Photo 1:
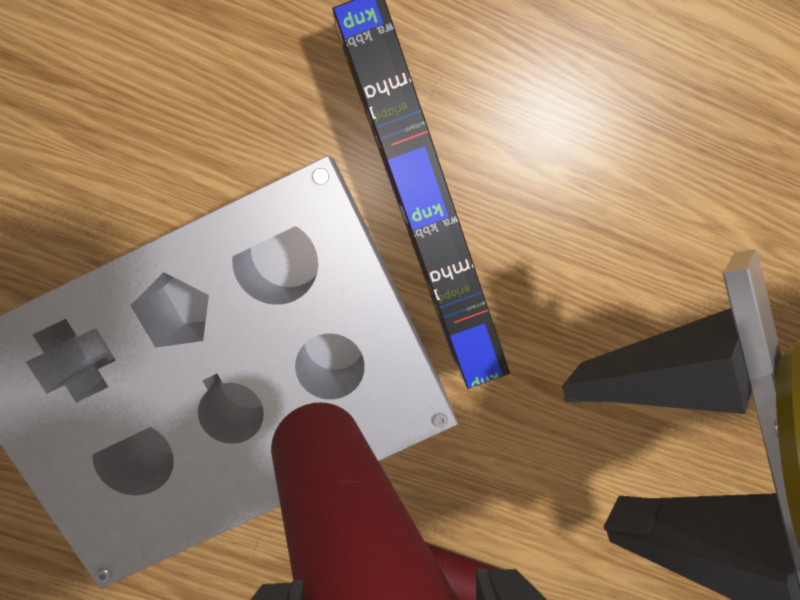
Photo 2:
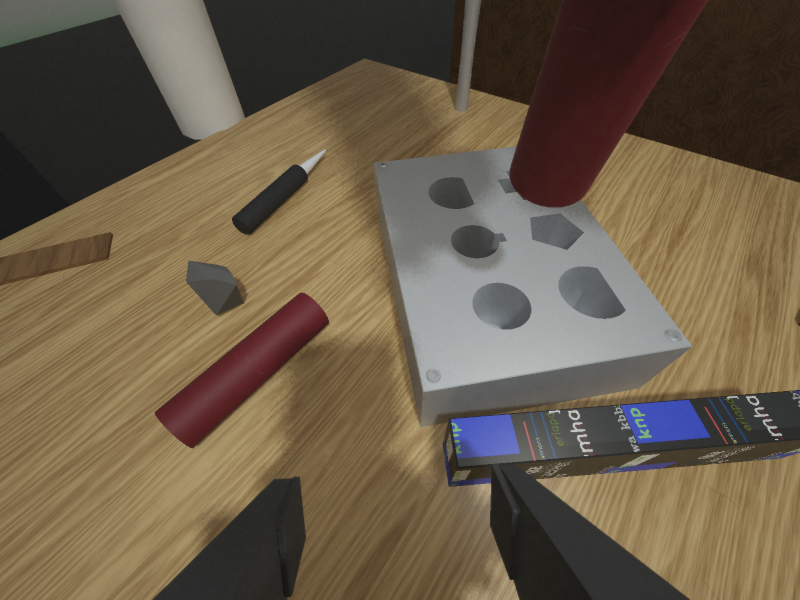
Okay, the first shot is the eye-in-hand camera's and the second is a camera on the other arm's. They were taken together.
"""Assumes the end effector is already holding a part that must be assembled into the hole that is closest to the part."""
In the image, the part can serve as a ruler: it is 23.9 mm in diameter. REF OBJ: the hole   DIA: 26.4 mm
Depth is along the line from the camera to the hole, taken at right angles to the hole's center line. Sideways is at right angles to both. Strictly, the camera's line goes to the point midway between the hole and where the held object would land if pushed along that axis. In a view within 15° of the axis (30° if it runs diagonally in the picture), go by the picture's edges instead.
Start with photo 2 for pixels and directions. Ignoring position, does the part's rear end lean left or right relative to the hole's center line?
Right

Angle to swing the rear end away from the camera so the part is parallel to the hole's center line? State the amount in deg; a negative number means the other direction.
13

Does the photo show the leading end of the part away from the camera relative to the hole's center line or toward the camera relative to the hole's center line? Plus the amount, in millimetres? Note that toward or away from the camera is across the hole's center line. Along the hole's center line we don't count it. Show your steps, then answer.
Photo 2: tip at (549, 175), hole at (501, 305)
Photo 1: tip at (316, 445), hole at (330, 366)
Let g be the gap along the axis, d the offset away from photo 2's camera, and s the offset to the right in photo 2
s ≈ 0.8 mm
In photo 2 it looks 41.6 mm out along the axis: 0.62 g + 0.78 d = 41.6
In photo 1 it looks 0.3 mm across the axis (right is positive): -1.0 d - 0.04 s = 0.3
Solving: g = 67.5 mm, d = -0.3 mm
Answer: 0.3 mm toward

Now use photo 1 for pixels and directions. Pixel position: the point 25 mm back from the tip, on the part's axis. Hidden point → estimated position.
(333, 490)

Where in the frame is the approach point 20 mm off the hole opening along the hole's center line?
(326, 385)

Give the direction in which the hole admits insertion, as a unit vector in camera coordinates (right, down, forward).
[-0.05, -0.21, 0.98]

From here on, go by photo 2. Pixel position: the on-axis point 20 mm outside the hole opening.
(511, 276)

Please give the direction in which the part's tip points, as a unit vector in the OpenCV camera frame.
[0.05, 0.40, 0.91]

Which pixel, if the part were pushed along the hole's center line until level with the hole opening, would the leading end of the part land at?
(503, 306)

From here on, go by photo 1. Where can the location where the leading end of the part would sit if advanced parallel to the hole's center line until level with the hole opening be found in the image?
(331, 364)
